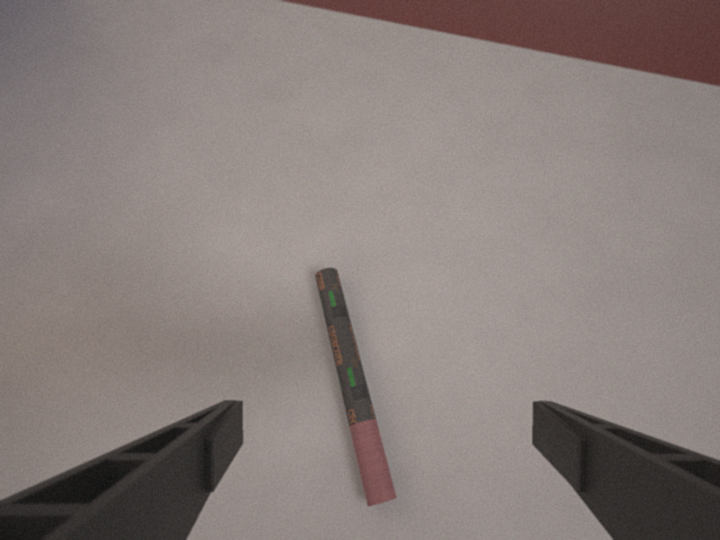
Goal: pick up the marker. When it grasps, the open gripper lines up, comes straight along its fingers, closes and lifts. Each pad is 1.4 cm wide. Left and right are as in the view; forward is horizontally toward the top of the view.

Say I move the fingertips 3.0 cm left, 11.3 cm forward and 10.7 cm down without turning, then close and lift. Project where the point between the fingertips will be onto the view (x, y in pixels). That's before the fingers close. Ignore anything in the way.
[327, 268]

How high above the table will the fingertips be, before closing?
1.0 cm

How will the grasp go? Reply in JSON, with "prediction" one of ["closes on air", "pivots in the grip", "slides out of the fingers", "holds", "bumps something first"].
{"prediction": "holds"}
